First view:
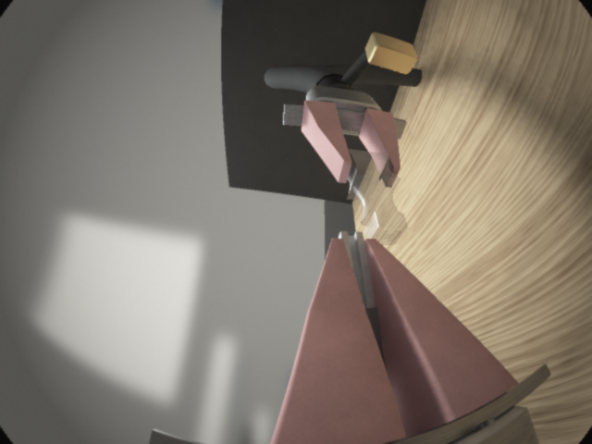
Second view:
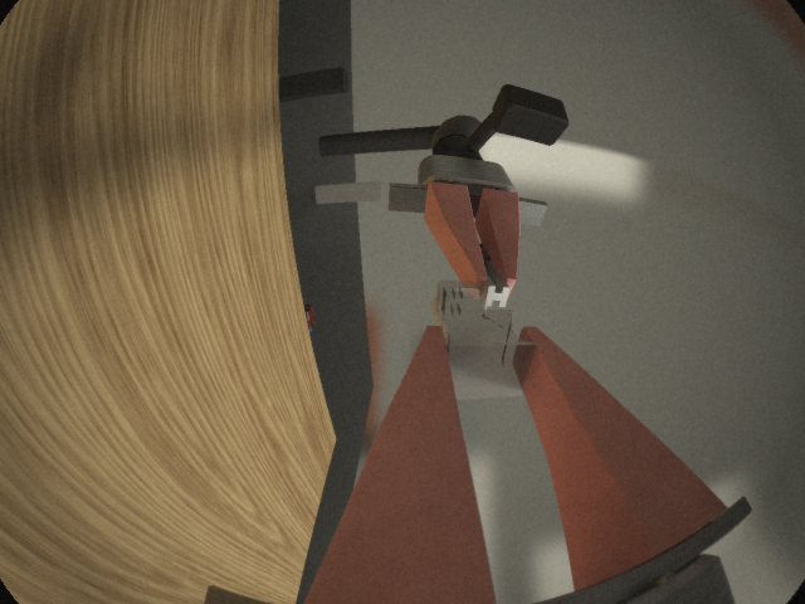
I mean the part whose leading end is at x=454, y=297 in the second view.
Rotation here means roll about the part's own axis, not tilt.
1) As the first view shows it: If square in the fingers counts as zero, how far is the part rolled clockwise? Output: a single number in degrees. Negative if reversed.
0
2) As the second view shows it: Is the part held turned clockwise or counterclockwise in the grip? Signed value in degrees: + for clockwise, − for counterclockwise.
0
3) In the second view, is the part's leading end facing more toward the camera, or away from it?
Away
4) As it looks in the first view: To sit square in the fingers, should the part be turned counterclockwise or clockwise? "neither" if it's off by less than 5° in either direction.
neither
